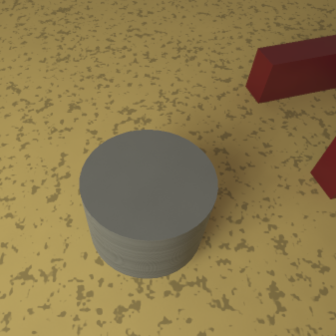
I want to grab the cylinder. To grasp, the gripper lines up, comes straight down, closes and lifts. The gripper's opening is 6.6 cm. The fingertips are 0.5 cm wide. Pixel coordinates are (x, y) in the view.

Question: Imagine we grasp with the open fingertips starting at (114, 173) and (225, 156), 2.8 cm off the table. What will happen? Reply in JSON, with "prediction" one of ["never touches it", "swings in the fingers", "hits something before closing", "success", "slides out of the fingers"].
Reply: {"prediction": "hits something before closing"}
